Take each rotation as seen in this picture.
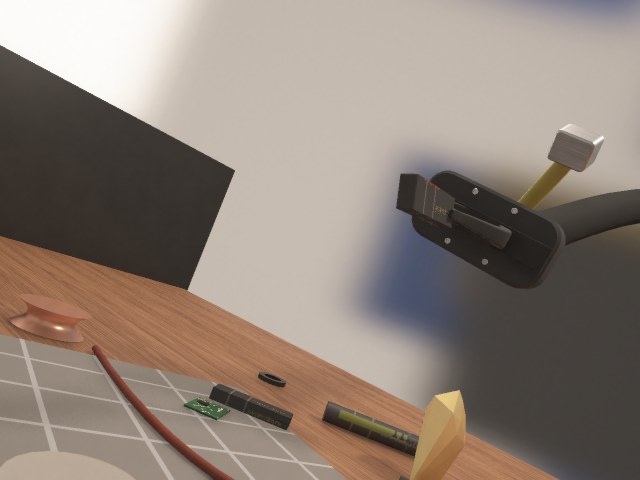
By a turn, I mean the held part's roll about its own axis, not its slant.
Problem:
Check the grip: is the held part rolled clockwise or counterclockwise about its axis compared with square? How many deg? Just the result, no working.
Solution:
Counterclockwise, 24°
